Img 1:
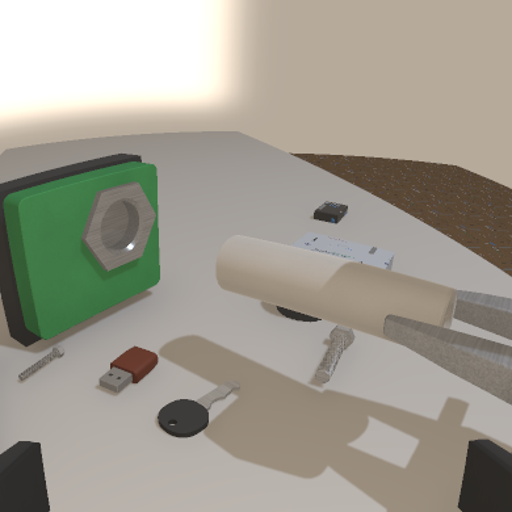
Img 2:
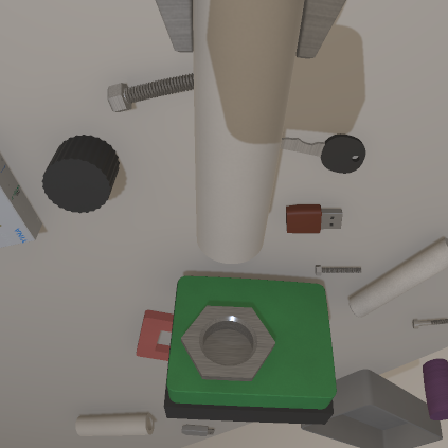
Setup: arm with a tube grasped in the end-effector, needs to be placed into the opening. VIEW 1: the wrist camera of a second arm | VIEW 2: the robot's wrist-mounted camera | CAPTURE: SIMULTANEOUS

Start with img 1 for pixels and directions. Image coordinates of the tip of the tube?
(233, 263)

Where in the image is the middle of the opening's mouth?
(122, 226)

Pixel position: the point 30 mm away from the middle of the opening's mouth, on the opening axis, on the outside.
(159, 237)

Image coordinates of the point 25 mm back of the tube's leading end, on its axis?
(277, 274)

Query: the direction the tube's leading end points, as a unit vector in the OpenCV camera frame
[-0.80, -0.32, 0.51]

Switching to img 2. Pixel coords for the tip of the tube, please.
(230, 238)

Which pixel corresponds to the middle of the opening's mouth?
(228, 340)

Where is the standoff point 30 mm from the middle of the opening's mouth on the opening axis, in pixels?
(231, 309)

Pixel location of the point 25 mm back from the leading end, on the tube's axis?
(233, 194)

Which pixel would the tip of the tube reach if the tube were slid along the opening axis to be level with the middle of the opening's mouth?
(223, 334)

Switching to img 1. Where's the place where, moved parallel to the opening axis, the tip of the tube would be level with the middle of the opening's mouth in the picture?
(127, 230)

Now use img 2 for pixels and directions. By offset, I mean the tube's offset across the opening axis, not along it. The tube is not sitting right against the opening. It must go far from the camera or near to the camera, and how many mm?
Near to the camera, by 3.2 mm.

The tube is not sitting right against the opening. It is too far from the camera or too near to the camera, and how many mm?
Too far from the camera, by 3.2 mm.

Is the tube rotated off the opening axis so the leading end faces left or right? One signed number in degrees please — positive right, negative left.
0

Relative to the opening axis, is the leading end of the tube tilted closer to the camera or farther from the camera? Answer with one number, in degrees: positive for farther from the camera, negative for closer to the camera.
4

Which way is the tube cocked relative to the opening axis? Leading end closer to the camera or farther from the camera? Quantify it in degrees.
4° farther
